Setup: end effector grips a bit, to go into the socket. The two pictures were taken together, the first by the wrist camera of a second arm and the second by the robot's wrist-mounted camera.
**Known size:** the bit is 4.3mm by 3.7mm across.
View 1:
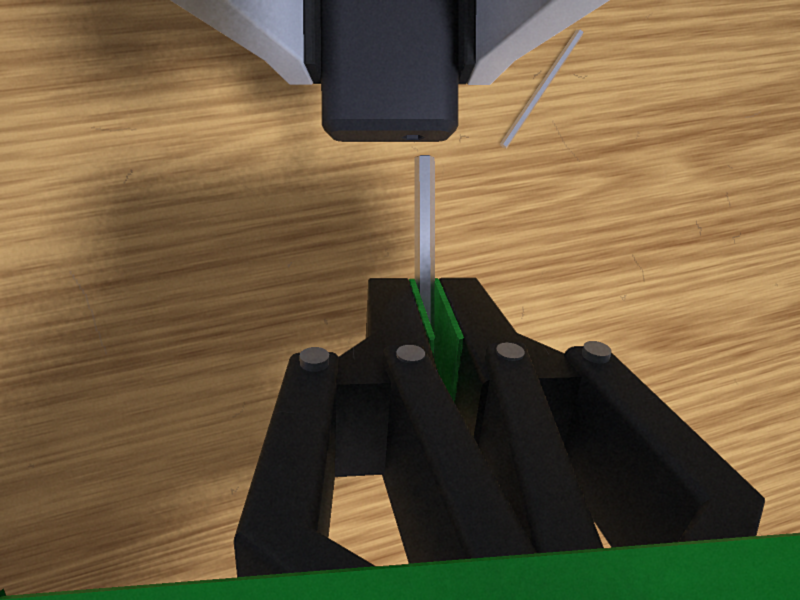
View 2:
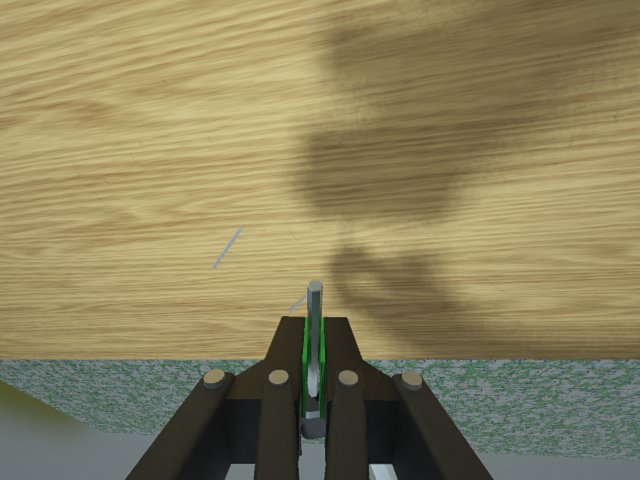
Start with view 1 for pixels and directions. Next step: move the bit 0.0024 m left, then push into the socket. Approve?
Yes. It's already straight, so go ahead.

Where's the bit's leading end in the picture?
(424, 156)

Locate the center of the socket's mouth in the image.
(413, 137)

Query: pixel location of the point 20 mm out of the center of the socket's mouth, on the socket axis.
(413, 234)

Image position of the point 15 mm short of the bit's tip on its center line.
(424, 229)

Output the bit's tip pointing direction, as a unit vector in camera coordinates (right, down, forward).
[0.00, -1.00, -0.03]

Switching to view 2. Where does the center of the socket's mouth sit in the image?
(318, 395)

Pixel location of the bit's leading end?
(313, 392)

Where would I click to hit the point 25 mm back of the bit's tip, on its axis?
(313, 366)

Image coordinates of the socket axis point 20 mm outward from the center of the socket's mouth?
(319, 375)

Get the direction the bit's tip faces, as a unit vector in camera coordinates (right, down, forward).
[-0.02, 0.75, 0.66]

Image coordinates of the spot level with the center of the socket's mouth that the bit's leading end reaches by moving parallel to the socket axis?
(313, 395)

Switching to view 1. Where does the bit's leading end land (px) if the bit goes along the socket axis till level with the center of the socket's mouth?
(424, 137)
